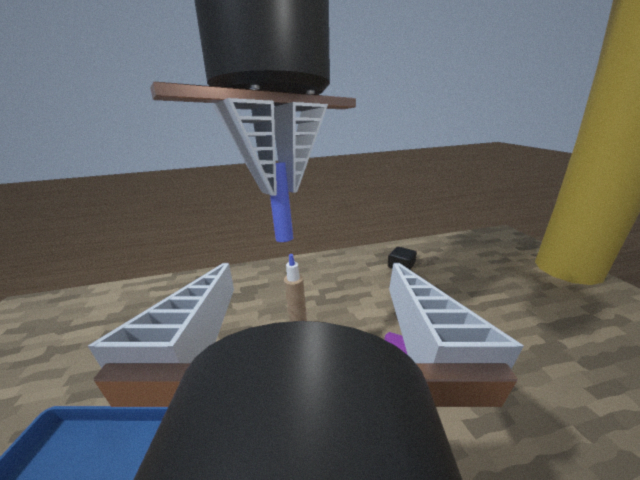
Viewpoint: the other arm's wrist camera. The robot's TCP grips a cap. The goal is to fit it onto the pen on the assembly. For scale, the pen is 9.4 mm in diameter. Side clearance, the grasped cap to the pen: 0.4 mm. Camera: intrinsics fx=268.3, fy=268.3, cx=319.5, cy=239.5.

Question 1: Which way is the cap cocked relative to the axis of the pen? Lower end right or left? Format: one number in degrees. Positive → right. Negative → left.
0.2

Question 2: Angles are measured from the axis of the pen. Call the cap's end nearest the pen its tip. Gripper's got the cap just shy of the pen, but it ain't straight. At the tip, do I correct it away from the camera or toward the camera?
Away

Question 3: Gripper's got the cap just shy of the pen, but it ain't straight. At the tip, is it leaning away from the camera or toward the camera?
Toward
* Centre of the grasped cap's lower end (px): (284, 239)
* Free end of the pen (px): (291, 255)
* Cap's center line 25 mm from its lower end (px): (280, 204)
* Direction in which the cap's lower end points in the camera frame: [0.07, 0.95, 0.31]

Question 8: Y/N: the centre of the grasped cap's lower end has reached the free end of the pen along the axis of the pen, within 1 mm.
No
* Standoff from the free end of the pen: 12.6 mm
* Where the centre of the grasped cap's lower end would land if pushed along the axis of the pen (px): (286, 255)
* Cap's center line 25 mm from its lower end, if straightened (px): (280, 205)
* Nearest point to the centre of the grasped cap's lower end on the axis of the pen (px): (289, 239)
